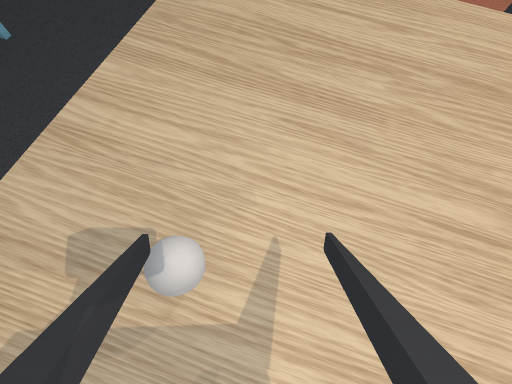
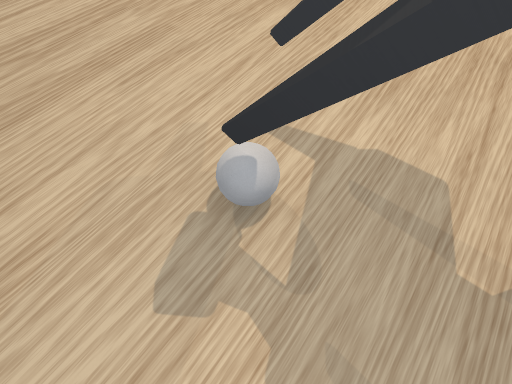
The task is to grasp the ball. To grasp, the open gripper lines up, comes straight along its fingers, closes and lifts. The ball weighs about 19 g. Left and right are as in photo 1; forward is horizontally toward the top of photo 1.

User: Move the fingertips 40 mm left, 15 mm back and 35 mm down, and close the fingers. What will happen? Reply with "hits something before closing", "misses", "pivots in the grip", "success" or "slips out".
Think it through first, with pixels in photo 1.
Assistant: Open fingertips: (99, 277) and (252, 274)
Their height above the table: 22 mm
Way in: clear.
The fingers overlap it by 13 mm from their tips.
Width at the pads: 35 mm
Once gripped, the pads press on it about 20° from head-on.
Weight: about 19 g
Center of mass: (176, 265)
The pads can hold that.
Answer: success

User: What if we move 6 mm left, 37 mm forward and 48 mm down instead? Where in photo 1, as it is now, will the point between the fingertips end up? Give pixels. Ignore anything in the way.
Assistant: (233, 209)

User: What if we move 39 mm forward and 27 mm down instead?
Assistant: (240, 197)

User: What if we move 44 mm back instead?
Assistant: (236, 330)
